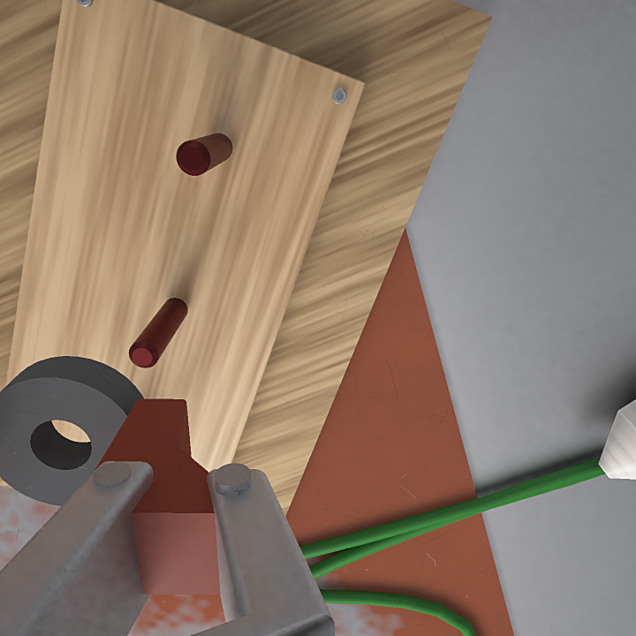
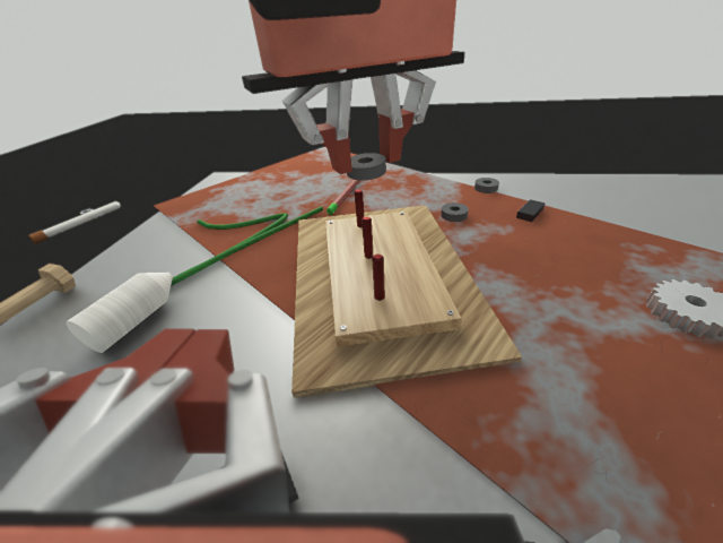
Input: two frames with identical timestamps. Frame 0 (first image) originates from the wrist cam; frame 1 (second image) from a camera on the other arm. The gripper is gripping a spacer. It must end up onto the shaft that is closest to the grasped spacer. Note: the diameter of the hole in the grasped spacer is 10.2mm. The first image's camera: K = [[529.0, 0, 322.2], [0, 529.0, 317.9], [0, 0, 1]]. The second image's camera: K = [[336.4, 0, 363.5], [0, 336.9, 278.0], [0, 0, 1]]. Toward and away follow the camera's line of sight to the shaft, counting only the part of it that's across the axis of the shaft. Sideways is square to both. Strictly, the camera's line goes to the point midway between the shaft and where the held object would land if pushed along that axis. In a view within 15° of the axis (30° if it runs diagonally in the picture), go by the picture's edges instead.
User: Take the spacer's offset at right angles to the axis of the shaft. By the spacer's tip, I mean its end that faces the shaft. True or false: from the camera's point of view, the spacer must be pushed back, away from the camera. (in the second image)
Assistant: True
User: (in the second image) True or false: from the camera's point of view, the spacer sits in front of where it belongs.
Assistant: True
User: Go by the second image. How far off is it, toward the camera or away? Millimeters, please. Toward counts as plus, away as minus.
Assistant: +4.3 mm
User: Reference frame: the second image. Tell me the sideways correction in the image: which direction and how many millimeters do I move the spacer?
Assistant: Left, 2.0 mm
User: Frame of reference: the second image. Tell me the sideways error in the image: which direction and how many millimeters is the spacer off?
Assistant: Right, 2.0 mm
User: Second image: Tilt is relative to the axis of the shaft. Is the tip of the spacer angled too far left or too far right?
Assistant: Too far right
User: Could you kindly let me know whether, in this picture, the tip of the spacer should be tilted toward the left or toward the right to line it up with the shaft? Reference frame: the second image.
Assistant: The tip should be tilted toward the left.
